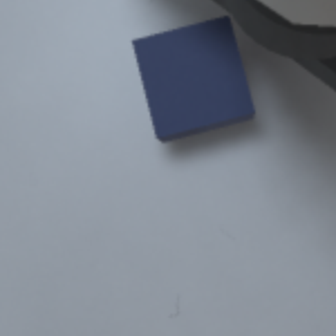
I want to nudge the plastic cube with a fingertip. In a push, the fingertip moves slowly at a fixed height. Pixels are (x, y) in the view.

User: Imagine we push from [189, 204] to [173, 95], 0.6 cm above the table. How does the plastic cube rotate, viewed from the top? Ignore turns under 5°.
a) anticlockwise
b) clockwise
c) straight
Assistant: b
